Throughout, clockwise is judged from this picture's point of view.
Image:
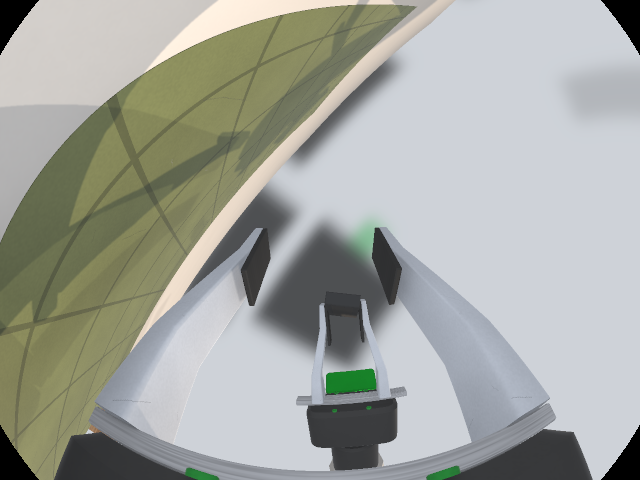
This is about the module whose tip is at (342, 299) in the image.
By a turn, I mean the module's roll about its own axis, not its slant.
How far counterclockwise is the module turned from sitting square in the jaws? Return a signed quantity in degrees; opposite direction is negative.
-12
